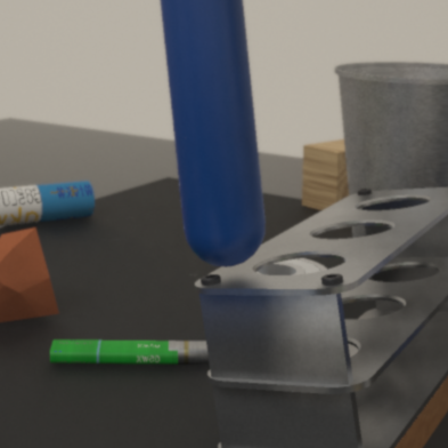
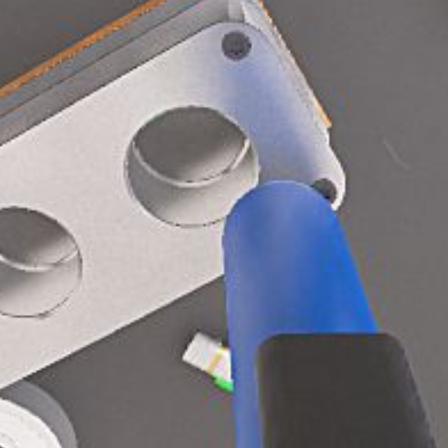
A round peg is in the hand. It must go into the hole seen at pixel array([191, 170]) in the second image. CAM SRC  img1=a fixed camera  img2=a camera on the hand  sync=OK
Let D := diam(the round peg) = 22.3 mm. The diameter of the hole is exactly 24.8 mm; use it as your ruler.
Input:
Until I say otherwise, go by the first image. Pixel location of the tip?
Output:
(228, 264)

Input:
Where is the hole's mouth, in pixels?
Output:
(300, 262)

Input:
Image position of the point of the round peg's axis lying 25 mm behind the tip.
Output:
(219, 174)

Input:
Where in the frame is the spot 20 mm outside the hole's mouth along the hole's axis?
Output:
(289, 189)

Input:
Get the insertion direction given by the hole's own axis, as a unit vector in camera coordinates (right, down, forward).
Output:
[0.14, 0.99, 0.00]

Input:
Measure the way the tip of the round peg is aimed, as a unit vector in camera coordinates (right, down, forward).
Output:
[0.10, 0.99, 0.05]

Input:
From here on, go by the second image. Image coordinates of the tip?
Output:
(277, 219)

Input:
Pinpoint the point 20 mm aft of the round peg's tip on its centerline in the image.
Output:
(285, 259)

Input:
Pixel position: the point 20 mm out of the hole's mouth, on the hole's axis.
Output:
(192, 211)

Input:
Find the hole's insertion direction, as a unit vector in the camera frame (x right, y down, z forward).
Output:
[-0.02, -0.31, 0.95]

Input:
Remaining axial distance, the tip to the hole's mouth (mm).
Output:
2.1 mm

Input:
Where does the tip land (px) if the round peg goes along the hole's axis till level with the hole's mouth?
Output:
(276, 215)

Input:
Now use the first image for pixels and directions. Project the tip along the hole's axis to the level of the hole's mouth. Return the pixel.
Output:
(229, 272)

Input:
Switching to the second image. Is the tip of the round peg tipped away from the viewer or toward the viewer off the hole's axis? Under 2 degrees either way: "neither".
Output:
away

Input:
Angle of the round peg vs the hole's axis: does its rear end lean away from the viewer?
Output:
no

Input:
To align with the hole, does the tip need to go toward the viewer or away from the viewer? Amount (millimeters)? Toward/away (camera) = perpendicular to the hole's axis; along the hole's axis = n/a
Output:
11.7 mm toward

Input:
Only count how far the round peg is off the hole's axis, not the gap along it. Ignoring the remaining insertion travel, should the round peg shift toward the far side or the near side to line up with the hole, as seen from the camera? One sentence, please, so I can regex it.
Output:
It should shift toward the near side.
